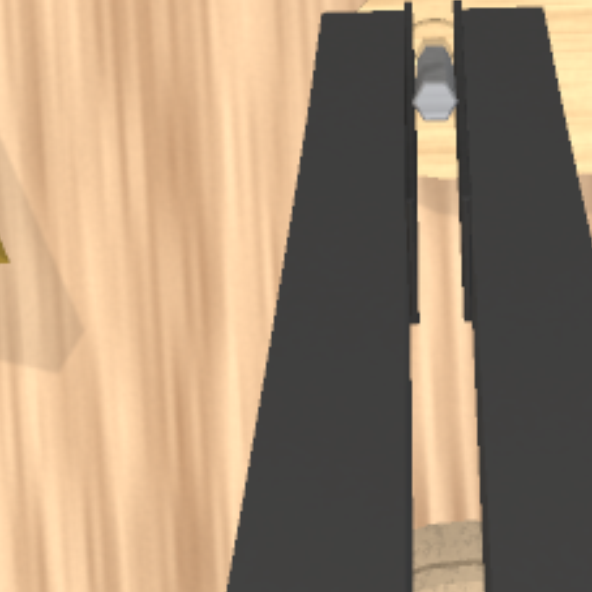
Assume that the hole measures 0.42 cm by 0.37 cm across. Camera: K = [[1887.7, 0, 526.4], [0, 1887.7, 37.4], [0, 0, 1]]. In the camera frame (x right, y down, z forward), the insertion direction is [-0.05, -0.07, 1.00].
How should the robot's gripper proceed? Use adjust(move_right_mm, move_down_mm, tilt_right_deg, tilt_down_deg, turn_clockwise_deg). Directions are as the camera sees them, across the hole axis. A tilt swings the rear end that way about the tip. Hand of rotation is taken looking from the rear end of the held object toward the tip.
adjust(0.0, 0.0, 0, 0, 0)
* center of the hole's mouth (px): (434, 55)
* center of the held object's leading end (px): (434, 60)
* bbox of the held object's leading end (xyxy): [418, 45, 451, 76]
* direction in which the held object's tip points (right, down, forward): [-0.05, -0.06, 1.00]
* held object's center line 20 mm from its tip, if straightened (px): (435, 78)
